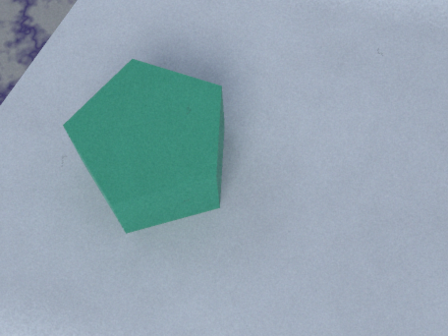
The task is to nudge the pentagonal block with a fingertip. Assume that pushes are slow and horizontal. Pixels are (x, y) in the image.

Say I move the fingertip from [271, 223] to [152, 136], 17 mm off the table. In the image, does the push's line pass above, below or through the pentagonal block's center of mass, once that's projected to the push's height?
Through it

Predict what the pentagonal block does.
It slides along with almost no turn.
